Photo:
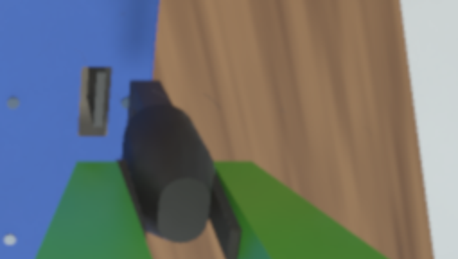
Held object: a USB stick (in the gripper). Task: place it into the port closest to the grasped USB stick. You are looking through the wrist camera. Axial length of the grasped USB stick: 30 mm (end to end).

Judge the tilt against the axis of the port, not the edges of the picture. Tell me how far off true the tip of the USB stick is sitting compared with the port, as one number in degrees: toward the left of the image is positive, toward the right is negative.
2°
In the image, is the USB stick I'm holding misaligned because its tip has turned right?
No
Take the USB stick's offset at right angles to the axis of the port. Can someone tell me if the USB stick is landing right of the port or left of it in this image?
It's landing right of it.
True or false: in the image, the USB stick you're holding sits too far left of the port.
False
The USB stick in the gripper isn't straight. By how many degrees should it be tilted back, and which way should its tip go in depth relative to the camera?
3°, tip toward the camera
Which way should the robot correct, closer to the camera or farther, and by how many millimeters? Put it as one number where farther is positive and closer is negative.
+0.9 mm
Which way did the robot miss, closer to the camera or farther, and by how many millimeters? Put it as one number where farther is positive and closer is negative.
-0.9 mm
